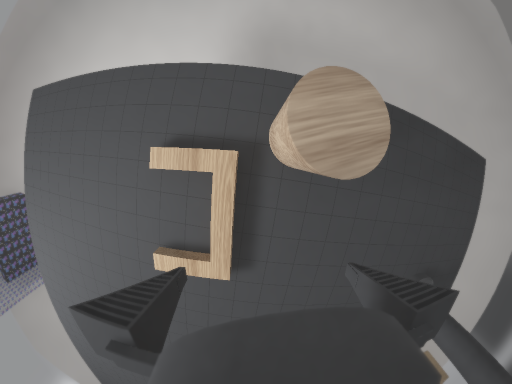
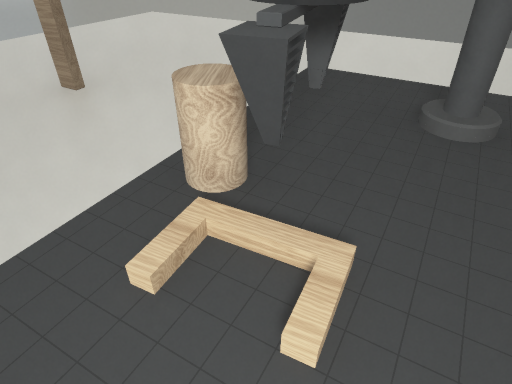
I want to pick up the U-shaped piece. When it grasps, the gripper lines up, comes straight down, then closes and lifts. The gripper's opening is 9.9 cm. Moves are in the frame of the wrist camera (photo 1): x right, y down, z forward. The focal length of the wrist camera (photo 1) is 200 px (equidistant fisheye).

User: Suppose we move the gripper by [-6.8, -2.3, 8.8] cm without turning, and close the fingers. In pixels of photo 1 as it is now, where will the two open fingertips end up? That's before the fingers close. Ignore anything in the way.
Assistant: [154, 216] and [244, 217]

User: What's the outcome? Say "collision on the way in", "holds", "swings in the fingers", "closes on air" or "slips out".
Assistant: holds
